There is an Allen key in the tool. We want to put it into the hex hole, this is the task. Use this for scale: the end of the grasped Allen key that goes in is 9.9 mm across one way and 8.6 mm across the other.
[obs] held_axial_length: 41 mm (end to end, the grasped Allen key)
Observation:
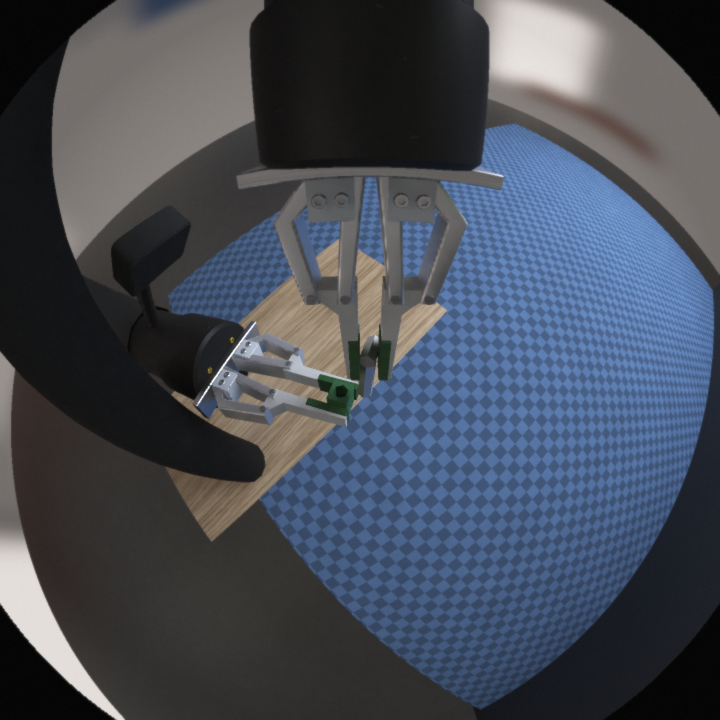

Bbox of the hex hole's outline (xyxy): [333, 385, 347, 397]
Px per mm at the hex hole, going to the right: 1.5
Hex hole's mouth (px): (340, 391)

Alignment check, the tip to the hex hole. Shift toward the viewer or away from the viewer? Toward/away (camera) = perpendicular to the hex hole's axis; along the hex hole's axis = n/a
Away
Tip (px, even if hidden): (365, 392)
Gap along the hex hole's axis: 0.46 cm
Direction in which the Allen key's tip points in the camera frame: [-0.05, 0.67, 0.74]
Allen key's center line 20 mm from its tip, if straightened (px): (366, 375)
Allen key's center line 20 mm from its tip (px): (367, 373)
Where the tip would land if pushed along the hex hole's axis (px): (364, 396)

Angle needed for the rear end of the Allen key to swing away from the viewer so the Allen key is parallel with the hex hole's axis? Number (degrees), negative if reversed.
-4

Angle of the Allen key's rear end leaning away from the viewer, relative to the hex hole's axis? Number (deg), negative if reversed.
4
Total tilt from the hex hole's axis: 4°
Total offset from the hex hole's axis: 1.71 cm
